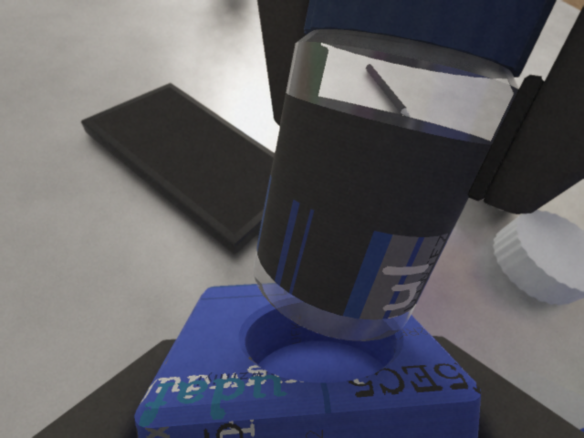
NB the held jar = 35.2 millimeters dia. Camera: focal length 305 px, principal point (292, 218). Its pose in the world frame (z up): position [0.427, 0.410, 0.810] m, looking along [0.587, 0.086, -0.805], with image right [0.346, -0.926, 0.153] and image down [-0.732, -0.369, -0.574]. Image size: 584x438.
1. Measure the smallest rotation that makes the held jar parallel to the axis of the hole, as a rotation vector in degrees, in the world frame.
[-16, 12, 7]
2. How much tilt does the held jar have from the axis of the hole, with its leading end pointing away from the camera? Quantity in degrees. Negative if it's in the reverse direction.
15
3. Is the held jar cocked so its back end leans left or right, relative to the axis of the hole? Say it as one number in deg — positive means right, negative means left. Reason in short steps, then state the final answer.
Leading end at (329, 284)
50 mm back along its center line: (411, 33)
If it were straight, that would be at (325, 46)
The difference has a component of 75.8 px right
At about 5.71 px/mm, that's 75.8 / 5.71 = 13.3 mm
Its back end leans asin(13.3 / 50) = 15° that way, so its leading end points left
=> 15
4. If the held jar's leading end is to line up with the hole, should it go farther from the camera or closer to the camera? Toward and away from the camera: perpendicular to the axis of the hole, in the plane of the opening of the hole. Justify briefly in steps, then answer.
Leading end at (329, 284), hole at (319, 327)
Gap along the axis ≈ 12.5 mm
Pushed straight in, it lands at (330, 335)
Its miss has a component of 8.0 px closer to the camera
Scale that way ≈ 2.21 px/mm
Offset = 8.0 / 2.21 = 3.6 mm
=> farther
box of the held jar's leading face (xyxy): [261, 247, 397, 340]
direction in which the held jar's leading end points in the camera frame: [-0.21, 0.88, 0.42]
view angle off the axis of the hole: 61°
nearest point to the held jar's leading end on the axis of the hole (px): (317, 279)
